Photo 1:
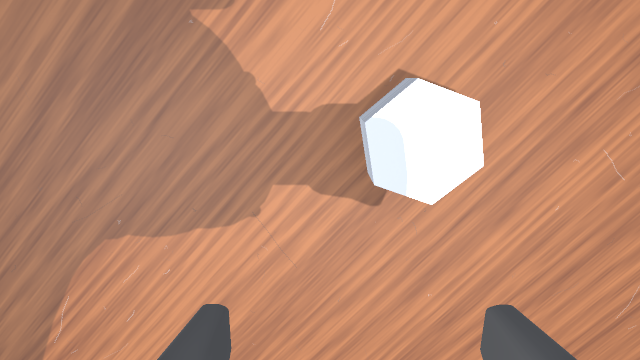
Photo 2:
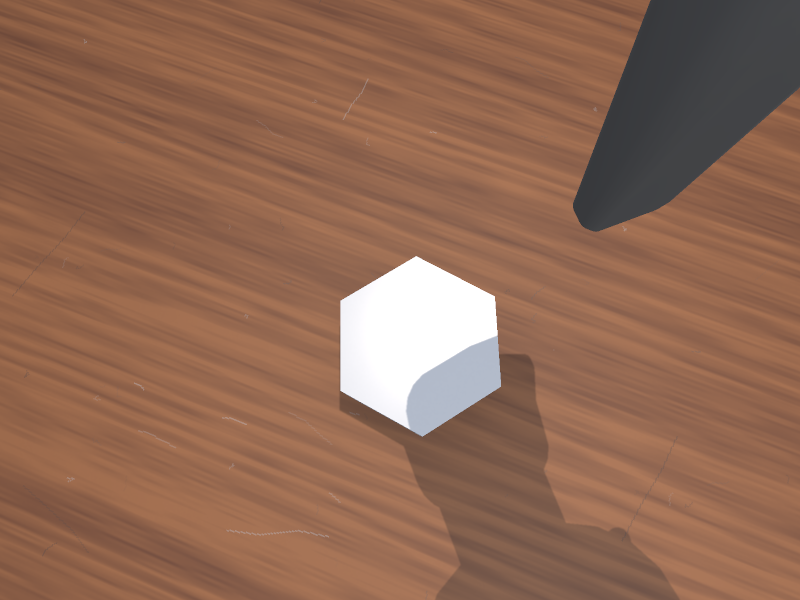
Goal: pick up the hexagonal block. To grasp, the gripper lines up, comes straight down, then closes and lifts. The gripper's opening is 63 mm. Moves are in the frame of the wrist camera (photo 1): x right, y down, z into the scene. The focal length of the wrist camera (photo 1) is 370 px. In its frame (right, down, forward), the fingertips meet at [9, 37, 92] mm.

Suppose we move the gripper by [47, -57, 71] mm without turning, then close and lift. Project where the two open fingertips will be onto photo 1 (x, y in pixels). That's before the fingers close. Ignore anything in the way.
[376, 135] and [518, 136]

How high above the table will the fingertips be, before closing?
12 mm

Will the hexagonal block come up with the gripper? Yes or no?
No

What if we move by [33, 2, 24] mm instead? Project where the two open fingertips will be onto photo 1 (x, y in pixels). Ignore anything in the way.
[354, 305] and [554, 305]

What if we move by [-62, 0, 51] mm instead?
[101, 276] and [264, 276]

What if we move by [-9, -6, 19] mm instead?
[216, 284] and [426, 285]

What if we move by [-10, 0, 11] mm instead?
[202, 314] and [429, 315]

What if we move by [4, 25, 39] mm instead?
[267, 356] and [444, 357]

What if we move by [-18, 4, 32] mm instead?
[199, 302] and [387, 303]

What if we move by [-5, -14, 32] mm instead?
[237, 250] and [425, 251]
